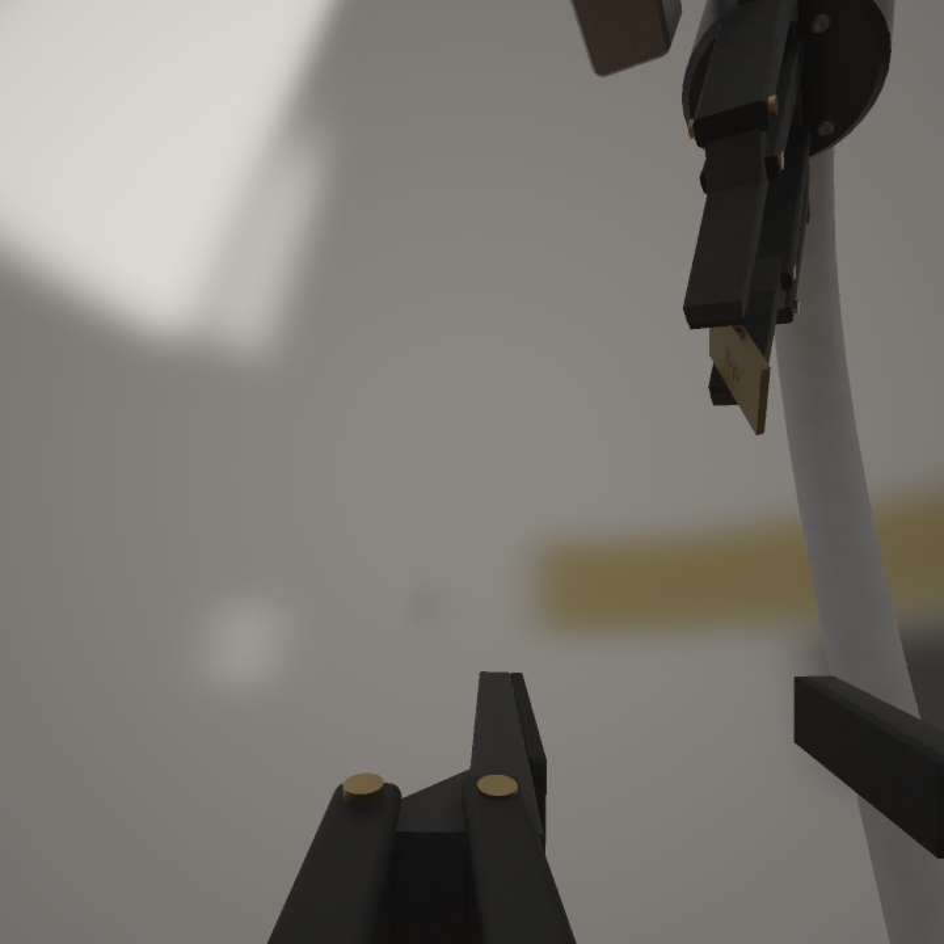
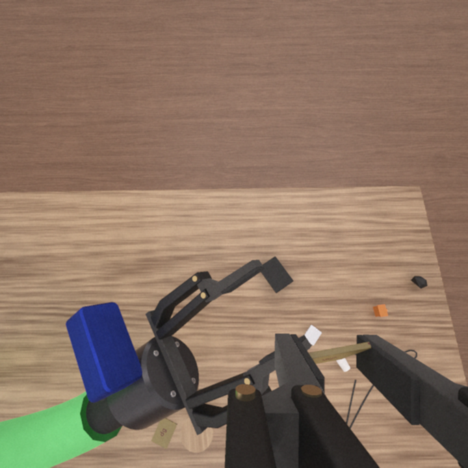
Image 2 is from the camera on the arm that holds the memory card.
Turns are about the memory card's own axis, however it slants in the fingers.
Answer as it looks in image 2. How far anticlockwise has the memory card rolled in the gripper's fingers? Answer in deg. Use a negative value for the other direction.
9.9
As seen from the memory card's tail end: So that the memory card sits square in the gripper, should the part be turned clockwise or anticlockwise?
clockwise
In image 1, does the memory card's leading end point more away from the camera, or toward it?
toward
